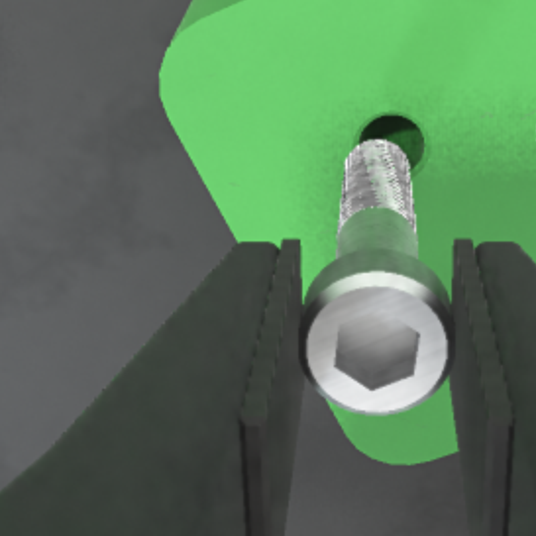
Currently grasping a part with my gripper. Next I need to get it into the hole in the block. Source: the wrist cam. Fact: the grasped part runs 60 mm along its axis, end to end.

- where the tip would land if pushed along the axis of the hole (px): (376, 147)
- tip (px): (376, 170)
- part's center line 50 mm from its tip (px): (376, 307)
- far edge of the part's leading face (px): (378, 200)
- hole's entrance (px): (391, 148)
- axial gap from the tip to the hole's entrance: 8.6 mm
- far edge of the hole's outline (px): (392, 178)
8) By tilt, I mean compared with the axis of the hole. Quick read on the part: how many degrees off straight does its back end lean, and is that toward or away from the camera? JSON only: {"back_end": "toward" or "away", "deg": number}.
{"back_end": "toward", "deg": 8}
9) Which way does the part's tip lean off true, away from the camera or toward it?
Away
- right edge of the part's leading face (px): (409, 168)
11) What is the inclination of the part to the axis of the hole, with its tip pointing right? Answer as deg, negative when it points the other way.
0
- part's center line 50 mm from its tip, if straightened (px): (382, 361)
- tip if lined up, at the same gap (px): (392, 170)
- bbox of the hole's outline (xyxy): [358, 116, 424, 178]
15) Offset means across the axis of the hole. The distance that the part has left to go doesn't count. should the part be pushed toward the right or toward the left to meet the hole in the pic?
toward the right
